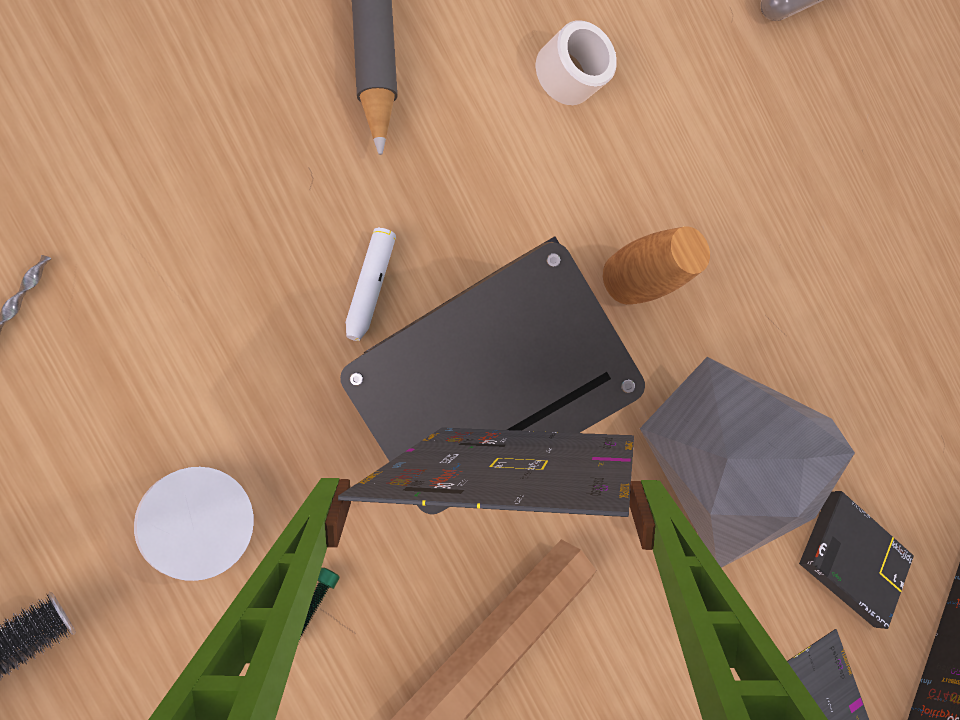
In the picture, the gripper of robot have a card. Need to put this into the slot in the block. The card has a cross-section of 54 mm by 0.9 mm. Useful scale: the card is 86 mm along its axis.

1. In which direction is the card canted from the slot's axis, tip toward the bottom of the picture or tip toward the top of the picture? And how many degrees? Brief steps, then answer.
Tip at (536, 432)
50 mm back along its center line: (508, 467)
If it were straight, that would be at (536, 482)
The difference has a component of 14.0 px toward the top of the picture
At about 4.36 px/mm, that's 14.0 / 4.36 = 3.2 mm
Its tail end leans asin(3.2 / 50) = 4° that way, so its tip points toward the bottom of the picture
=> down, 4 degrees
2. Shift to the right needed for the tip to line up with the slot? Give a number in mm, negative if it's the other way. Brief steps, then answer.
Tip at (536, 432), slot at (533, 418)
Gap along the axis ≈ 37.9 mm
Pushed straight in, it lands at (535, 406)
Its miss has a component of 1.8 px to the right
Scale that way ≈ 3.1 px/mm
Offset = 1.8 / 3.1 = 0.6 mm
=> -0.6
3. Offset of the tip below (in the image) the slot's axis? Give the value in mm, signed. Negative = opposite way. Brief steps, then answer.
Tip at (536, 432), slot at (533, 418)
Gap along the axis ≈ 37.9 mm
Pushed straight in, it lands at (535, 406)
Its miss has a component of 12.1 px toward the top of the picture
Scale that way ≈ 3.04 px/mm
Offset = 12.1 / 3.04 = 4.0 mm
=> -4.0
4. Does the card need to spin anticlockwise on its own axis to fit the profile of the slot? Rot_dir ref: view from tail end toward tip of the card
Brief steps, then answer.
Across its tip, its midline runs from (446, 429) to (628, 436)
Matched to the slot, that would run from (459, 476) to (616, 387)
So it's rolled about 31° clockwise
=> yes
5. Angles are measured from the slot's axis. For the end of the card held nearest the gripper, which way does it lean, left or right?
left
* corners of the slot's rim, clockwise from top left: (458, 457), (606, 371), (611, 378), (462, 464)
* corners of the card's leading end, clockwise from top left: (446, 427), (628, 435), (628, 438), (446, 430)
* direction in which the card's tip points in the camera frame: [0.19, -0.07, 0.98]
